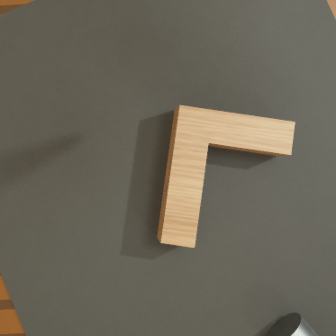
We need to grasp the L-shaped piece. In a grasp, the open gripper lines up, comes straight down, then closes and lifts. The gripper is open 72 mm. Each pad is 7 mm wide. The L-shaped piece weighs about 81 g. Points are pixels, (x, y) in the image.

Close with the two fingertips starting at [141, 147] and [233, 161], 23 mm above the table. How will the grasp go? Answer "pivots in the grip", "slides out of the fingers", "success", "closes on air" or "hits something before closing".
success
